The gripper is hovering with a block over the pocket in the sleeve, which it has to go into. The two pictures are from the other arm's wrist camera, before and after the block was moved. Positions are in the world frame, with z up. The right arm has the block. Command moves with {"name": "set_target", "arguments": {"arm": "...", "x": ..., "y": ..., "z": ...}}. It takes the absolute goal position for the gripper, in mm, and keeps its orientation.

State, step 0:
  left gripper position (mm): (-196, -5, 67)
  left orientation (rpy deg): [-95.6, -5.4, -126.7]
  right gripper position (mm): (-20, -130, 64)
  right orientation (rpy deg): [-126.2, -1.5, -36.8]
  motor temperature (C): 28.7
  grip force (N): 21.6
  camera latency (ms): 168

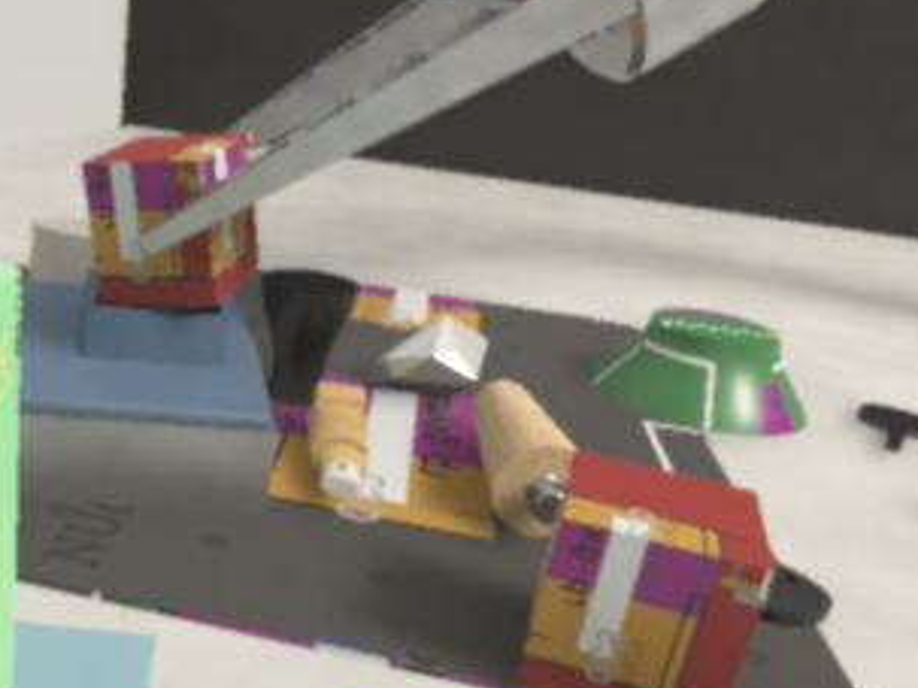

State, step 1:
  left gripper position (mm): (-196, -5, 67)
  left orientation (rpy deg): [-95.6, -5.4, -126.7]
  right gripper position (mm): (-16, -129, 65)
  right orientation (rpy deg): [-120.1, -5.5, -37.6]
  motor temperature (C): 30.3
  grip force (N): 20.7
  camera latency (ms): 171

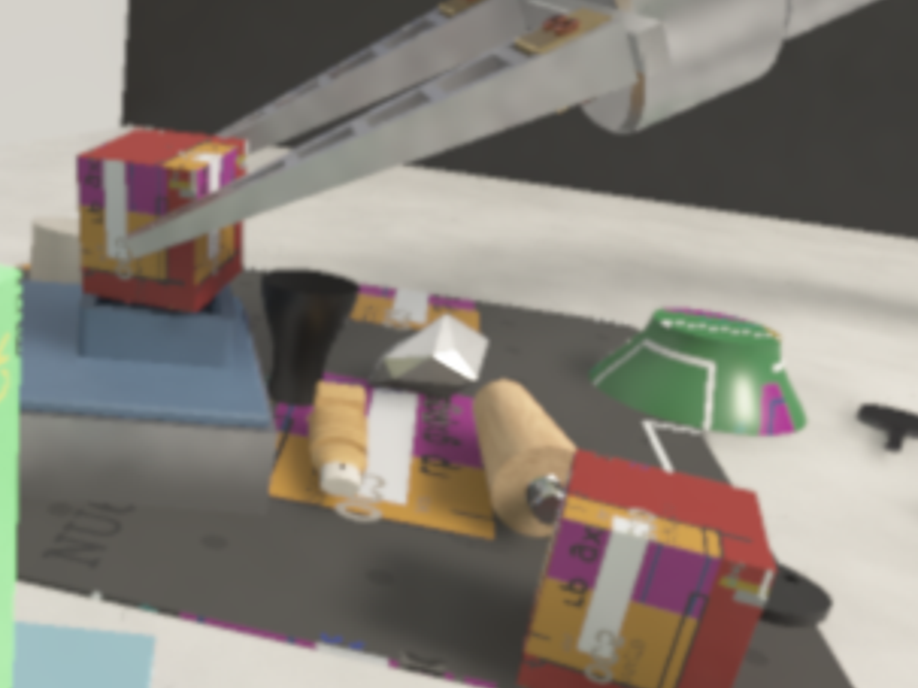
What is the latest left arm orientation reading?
[-95.6, -5.4, -126.7]
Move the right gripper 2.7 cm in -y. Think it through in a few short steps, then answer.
Now at (-16, -129, 65)
Move by (0, -27, 0)
x: -16 + 0 = -16
y: -129 - 27 = -156
z: 65 + 0 = 65
Answer: {"name": "set_target", "arguments": {"arm": "right", "x": -16, "y": -156, "z": 65}}
